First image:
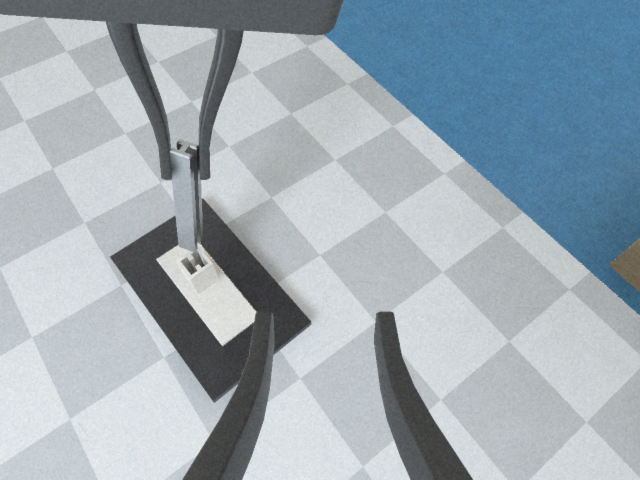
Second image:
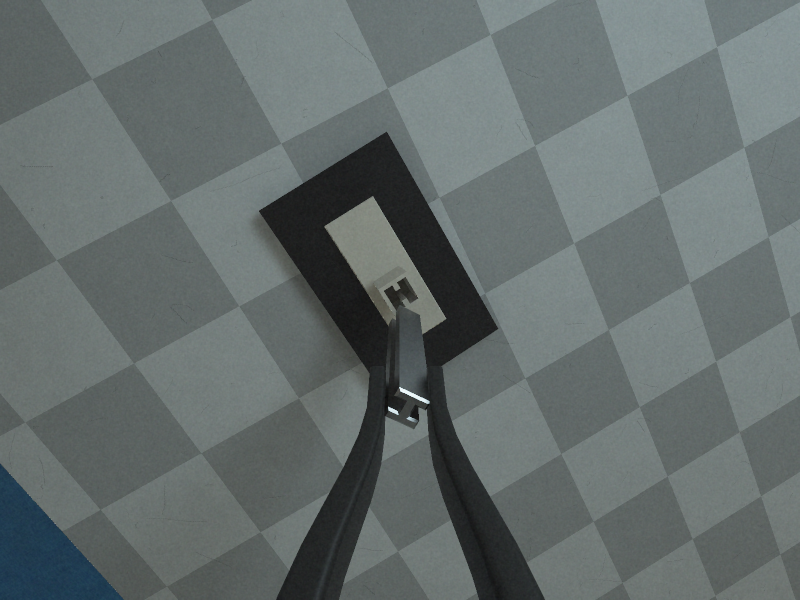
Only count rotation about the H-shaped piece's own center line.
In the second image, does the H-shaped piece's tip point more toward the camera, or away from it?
away

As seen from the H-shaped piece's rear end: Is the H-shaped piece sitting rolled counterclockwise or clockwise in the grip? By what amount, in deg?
clockwise, 28 degrees

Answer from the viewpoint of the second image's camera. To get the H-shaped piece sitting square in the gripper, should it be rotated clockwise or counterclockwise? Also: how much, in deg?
counterclockwise, 28 degrees

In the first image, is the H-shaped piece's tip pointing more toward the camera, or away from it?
away

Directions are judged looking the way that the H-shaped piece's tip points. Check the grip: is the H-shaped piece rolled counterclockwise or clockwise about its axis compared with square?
clockwise

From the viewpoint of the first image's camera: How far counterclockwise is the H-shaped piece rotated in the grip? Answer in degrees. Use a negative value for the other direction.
-28
